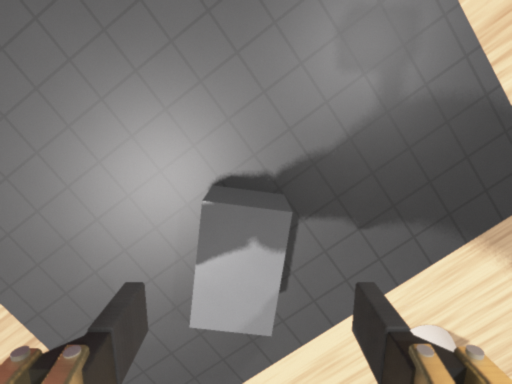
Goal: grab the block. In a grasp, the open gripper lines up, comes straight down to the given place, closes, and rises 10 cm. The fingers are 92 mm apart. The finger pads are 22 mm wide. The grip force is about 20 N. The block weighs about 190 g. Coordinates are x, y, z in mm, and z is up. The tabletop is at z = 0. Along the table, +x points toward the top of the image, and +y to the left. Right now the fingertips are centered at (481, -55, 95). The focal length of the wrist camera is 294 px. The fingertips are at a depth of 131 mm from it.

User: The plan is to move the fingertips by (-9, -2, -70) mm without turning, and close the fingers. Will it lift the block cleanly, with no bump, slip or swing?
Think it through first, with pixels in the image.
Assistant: Open fingertips: (186, 257) and (320, 257)
Their height above the table: 25 mm
Way in: clear.
The fingers overlap it by 20 mm from their tips.
Width at the pads: 54 mm
Once gripped, the pads press on it head-on.
Weight: about 190 g
Center of mass: (240, 256), 1 mm horizontally from the middle of where it's gripped
The pads can hold that.
Answer: Yes.

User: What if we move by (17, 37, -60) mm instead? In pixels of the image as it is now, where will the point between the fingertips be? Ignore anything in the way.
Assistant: (192, 225)

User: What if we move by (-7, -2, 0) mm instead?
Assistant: (256, 321)

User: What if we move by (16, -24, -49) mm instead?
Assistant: (290, 232)

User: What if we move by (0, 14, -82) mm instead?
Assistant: (231, 238)

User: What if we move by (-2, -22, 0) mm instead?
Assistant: (299, 310)

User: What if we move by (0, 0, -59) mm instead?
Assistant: (250, 251)

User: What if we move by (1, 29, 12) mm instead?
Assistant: (179, 323)
